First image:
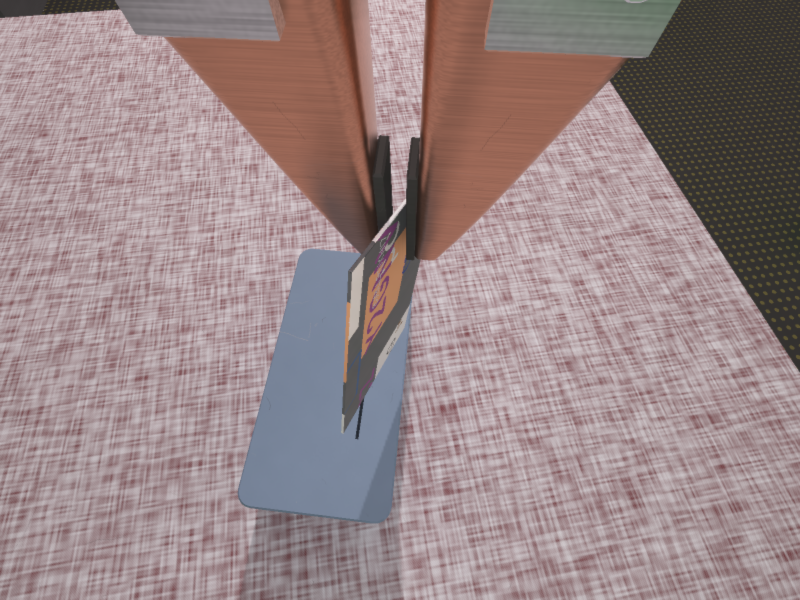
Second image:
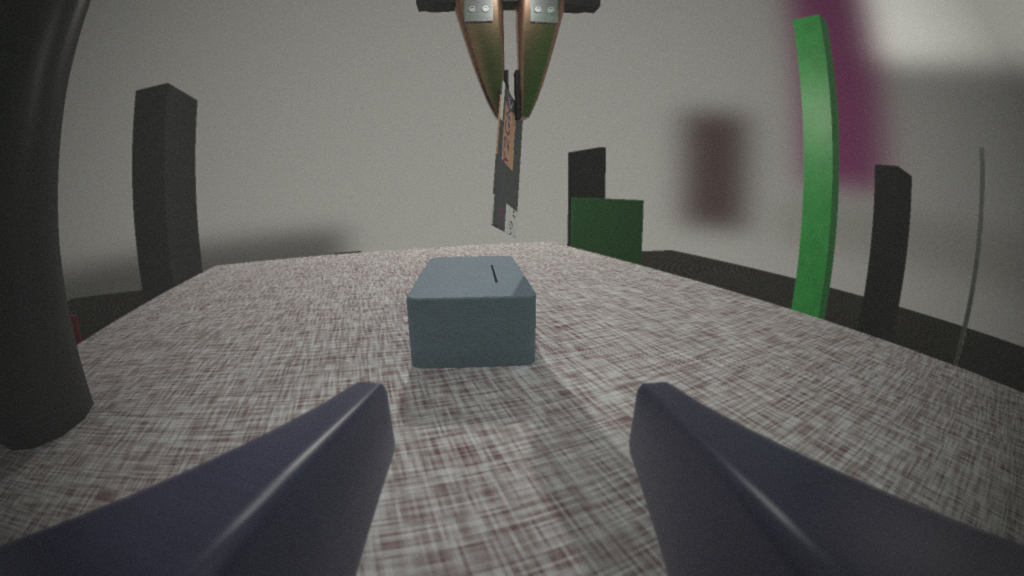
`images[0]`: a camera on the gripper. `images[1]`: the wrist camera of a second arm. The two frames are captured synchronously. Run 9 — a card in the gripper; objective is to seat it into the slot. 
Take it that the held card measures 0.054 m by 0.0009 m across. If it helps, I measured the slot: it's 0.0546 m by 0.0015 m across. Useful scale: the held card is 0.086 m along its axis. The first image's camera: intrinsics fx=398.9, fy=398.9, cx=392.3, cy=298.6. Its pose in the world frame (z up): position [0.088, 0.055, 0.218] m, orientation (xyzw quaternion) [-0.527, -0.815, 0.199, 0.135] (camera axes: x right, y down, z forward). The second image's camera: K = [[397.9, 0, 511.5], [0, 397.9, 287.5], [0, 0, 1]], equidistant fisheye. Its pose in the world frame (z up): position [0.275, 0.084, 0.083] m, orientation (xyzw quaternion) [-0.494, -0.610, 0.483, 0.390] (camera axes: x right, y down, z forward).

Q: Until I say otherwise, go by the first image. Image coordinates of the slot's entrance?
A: [365, 378]
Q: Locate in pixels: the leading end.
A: [375, 374]
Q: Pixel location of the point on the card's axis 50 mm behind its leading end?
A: [389, 296]
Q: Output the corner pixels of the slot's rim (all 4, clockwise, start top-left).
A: [371, 326], [374, 326], [358, 437], [355, 436]
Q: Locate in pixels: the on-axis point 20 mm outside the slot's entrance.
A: [363, 364]
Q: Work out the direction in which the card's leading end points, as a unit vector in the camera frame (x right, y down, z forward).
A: [-0.12, 0.63, 0.77]
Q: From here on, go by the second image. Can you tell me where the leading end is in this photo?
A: [504, 232]
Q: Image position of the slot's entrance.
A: [493, 272]
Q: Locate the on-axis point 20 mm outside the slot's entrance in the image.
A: [493, 240]
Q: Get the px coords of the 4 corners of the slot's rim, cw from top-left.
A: [490, 265], [492, 265], [497, 282], [495, 282]
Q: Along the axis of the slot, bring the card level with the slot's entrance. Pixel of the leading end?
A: [504, 274]
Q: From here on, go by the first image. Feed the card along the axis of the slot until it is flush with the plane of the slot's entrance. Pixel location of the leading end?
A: [377, 391]
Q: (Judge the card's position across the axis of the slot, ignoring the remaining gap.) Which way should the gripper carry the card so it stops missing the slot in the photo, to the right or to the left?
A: It should carry it to the left.
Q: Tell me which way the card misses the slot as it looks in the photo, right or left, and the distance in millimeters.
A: Right, 4.6 millimeters
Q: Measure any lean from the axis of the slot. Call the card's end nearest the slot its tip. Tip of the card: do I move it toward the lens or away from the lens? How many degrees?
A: Away from the lens, 10°
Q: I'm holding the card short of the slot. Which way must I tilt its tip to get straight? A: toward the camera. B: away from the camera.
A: B
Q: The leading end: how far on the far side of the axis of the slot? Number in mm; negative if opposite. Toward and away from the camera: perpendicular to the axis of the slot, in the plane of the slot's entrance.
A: -7.0
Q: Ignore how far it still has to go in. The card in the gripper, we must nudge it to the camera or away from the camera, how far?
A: Away from the camera, 7.0 mm.
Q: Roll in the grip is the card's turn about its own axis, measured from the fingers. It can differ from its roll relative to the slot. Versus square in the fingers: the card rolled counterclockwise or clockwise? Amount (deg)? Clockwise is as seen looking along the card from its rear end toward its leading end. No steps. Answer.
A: Clockwise, 19 degrees
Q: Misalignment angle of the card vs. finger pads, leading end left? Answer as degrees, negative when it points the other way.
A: 6
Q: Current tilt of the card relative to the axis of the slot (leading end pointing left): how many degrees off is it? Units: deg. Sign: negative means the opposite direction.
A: 8
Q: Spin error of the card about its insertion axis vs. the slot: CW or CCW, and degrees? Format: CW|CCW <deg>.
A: CW 20
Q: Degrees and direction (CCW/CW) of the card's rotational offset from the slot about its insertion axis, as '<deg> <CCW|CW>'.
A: 20 CW
